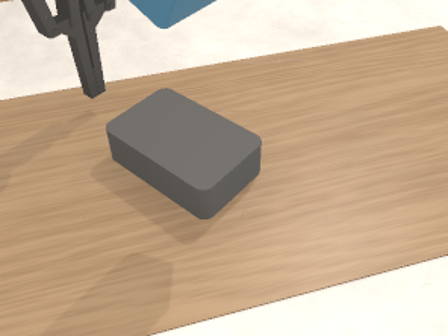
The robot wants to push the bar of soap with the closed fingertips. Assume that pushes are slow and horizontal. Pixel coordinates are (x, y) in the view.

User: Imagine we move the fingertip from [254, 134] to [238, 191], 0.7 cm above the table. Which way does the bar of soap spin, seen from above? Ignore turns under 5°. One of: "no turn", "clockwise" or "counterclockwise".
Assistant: clockwise
